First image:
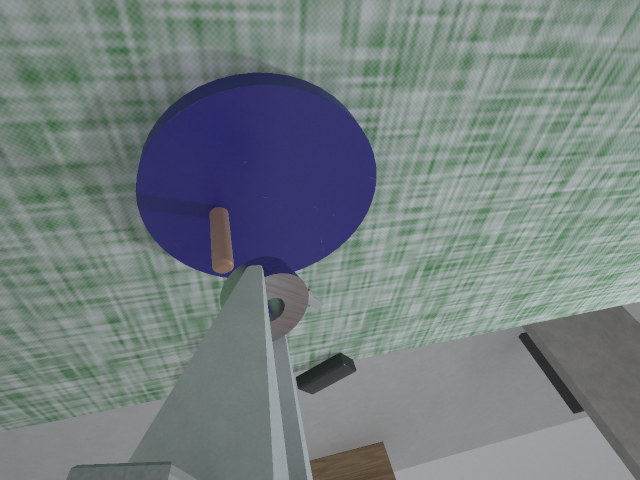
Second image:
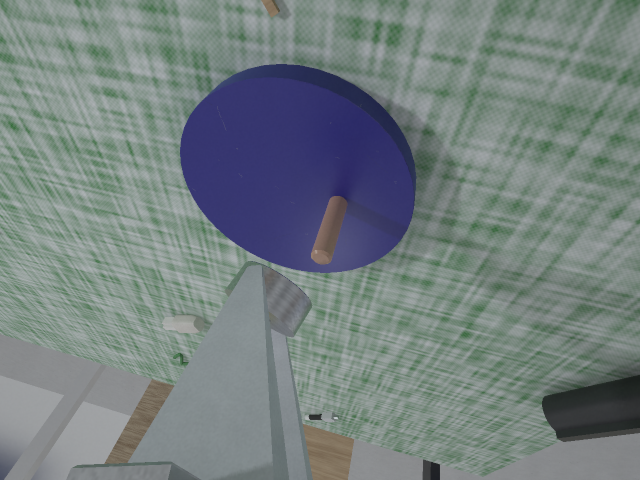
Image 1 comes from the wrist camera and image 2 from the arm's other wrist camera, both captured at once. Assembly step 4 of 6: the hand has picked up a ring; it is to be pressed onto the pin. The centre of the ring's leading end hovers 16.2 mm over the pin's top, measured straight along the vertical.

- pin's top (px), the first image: [223, 268]
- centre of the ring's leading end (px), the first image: [258, 290]
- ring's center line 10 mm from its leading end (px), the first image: [268, 305]
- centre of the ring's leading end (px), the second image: [278, 285]
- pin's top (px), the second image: [320, 259]
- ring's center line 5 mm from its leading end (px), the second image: [271, 295]
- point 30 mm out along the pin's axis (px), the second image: [300, 322]
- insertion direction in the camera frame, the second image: [0.24, -0.70, 0.67]
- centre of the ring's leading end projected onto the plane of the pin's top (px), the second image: [290, 254]
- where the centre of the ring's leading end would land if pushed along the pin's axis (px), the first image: [253, 261]

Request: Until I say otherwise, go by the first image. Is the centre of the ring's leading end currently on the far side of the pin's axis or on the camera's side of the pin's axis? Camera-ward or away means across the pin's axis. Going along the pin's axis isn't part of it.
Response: camera's side

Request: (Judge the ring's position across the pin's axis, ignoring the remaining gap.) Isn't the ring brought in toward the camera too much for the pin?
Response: Yes

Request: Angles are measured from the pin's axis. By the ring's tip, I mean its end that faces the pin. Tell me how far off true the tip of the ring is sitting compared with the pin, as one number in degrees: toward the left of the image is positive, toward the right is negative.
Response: 16°

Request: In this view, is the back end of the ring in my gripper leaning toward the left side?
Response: No

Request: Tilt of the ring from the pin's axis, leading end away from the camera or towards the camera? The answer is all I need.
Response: away

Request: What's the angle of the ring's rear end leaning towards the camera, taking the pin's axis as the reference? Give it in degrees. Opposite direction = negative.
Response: 15
